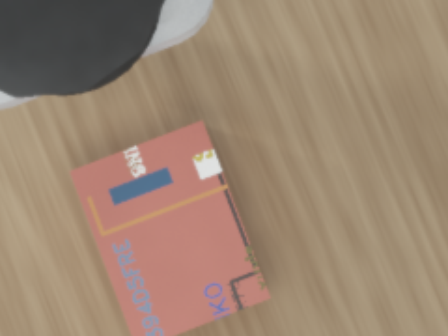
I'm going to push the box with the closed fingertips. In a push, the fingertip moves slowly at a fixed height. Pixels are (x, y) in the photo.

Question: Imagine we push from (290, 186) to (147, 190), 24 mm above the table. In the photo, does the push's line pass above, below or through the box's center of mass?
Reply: Above it

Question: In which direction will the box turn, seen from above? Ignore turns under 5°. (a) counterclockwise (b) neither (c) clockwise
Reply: a
